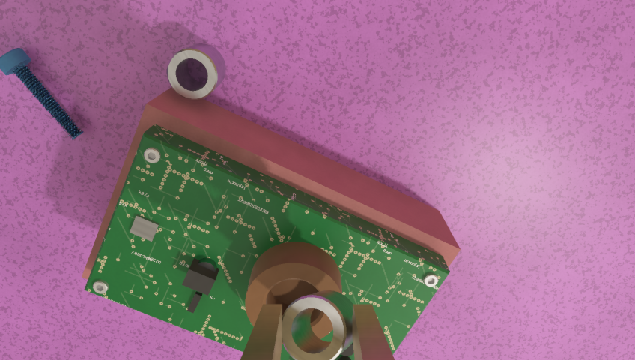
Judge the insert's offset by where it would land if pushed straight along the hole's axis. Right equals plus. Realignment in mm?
-11.5 mm
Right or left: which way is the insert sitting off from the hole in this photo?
right
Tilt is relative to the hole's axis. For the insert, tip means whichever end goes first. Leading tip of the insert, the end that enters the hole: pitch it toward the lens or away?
Toward the lens
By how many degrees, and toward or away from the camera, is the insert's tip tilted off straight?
29 degrees, away from the camera.
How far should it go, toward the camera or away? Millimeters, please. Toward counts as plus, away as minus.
-4.4 mm
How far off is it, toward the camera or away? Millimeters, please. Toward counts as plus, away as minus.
+4.4 mm
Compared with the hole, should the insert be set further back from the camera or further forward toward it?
Further back
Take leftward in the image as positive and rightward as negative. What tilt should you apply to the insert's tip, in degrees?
16°
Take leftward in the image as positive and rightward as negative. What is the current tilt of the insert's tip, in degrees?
-16°
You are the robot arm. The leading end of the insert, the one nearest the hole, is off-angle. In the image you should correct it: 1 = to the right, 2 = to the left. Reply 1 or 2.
2
